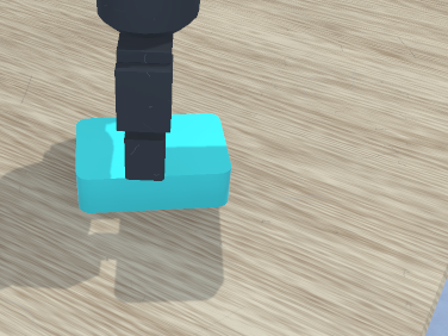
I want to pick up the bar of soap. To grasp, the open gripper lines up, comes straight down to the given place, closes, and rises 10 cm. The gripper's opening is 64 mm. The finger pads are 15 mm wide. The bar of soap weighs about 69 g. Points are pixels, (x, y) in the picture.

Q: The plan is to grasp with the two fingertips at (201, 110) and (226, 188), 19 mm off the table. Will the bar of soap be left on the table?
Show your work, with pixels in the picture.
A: Way in: clear.
The fingers overlap it by 3 mm from their tips.
Width at the pads: 49 mm
Once gripped, the pads press on it head-on.
Weight: about 69 g
Center of mass: (150, 161), 33 mm horizontally from the middle of where it's gripped
The pads can hold that.
Answer: No
